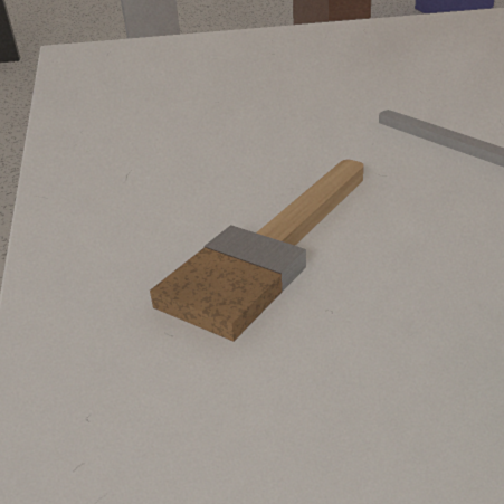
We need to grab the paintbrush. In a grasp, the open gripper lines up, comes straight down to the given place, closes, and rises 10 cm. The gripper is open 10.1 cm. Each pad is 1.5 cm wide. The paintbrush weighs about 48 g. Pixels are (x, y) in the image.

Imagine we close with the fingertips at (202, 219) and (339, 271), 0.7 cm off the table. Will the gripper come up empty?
No
